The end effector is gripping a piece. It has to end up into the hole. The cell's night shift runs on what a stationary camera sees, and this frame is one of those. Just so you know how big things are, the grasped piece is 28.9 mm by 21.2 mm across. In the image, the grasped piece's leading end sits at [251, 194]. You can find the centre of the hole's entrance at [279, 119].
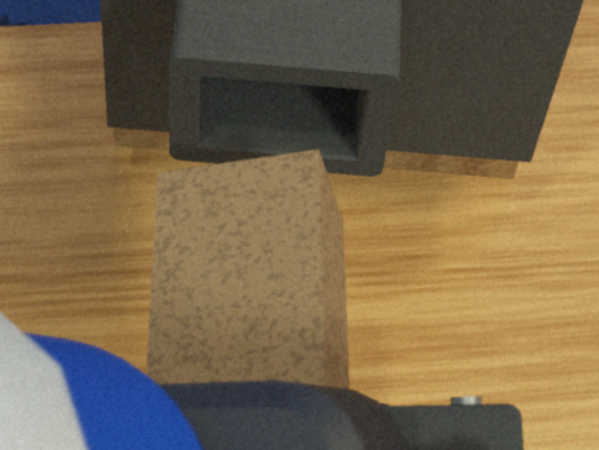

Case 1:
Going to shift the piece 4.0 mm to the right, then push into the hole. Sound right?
No. Tilt the piece's tail end 4 degrees to the left and 5 degrees away from the viewer, pivoting on its tip. Turn it 16 degrees clockwise, as seen from its tail end. Then make that move, and slide it straight in.
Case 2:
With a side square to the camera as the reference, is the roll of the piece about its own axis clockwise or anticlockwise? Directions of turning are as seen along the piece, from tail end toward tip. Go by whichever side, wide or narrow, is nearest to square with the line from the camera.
anticlockwise
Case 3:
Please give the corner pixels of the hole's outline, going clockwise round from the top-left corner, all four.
[200, 77], [366, 91], [355, 159], [198, 146]
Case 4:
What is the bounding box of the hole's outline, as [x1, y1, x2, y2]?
[198, 77, 366, 159]
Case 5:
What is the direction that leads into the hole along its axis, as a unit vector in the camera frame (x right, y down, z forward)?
[0.08, -0.80, 0.60]
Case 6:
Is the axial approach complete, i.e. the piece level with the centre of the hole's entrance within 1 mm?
no
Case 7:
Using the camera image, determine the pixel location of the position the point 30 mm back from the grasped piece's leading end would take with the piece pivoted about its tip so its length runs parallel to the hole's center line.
[239, 345]
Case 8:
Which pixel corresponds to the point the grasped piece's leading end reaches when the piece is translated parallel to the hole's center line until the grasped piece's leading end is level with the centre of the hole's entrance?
[258, 118]
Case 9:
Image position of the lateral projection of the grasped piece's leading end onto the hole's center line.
[274, 195]
